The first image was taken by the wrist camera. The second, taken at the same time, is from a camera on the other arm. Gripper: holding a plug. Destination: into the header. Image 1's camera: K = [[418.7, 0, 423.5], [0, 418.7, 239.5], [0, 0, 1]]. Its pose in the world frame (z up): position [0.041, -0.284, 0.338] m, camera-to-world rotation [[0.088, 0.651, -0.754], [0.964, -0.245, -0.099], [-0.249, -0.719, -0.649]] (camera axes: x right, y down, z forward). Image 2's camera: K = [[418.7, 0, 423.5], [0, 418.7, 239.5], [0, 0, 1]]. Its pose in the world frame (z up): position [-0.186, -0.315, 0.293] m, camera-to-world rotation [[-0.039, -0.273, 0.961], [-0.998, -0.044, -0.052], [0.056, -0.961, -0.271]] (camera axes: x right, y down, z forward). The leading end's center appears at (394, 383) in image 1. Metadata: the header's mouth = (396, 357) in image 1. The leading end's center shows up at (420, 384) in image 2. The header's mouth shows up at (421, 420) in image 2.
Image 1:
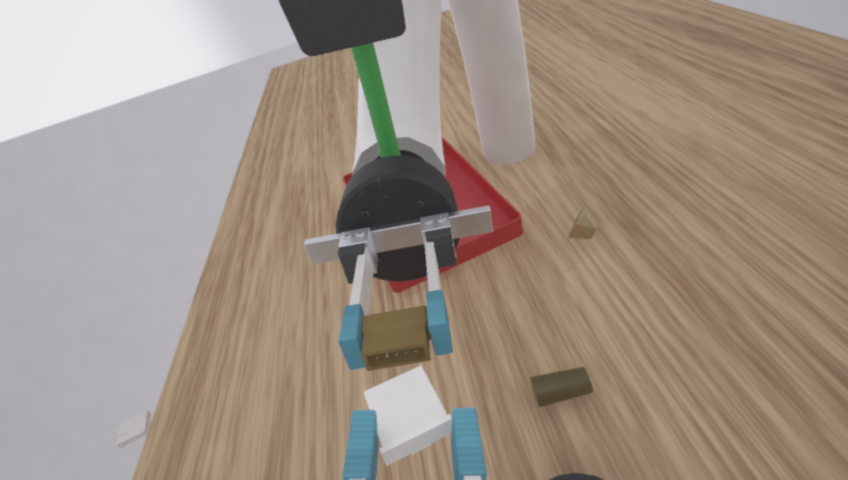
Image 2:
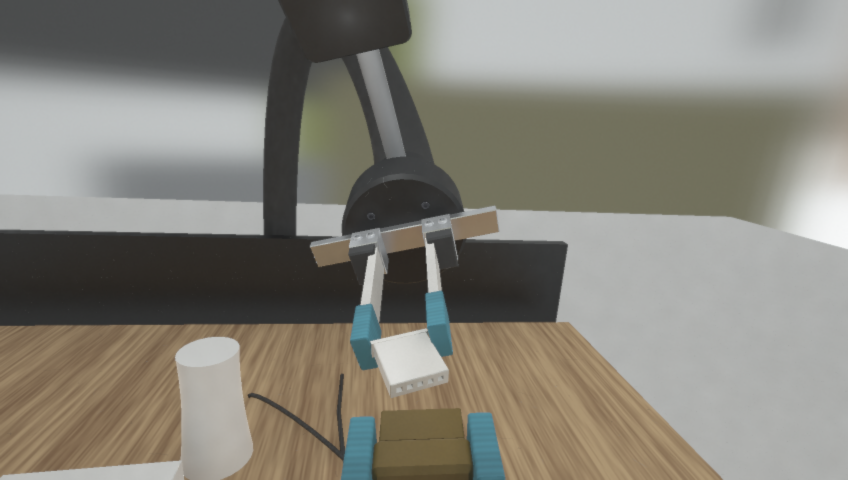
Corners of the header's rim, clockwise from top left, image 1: (366, 356), (423, 346), (426, 358), (370, 367)
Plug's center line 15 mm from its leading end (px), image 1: (407, 413)
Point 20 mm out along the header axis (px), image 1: (395, 397)
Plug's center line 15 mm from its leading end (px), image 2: (407, 359)
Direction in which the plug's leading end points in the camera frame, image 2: [0.35, 0.40, -0.85]
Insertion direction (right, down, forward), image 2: [0.03, 0.44, -0.90]
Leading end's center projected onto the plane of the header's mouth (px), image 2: (421, 416)
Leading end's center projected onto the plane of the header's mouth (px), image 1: (395, 354)
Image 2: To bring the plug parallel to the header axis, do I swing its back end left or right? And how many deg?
Right, 19 deg
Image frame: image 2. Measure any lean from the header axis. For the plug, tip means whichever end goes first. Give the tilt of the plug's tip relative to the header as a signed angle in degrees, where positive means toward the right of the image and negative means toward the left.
+19°
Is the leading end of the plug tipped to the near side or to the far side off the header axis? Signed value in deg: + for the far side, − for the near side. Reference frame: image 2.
-1
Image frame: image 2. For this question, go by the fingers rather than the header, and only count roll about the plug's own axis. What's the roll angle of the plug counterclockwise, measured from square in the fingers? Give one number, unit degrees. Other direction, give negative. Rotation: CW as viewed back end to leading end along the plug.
13
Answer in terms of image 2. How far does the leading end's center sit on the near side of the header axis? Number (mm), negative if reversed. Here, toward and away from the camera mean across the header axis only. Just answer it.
1.9
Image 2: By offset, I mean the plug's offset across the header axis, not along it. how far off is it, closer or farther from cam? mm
closer, 1.9 mm
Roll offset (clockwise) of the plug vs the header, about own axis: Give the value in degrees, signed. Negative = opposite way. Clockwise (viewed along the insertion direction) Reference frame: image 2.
-1
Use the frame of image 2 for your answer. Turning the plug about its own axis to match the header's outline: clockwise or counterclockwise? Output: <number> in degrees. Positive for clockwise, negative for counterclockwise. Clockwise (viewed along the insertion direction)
1
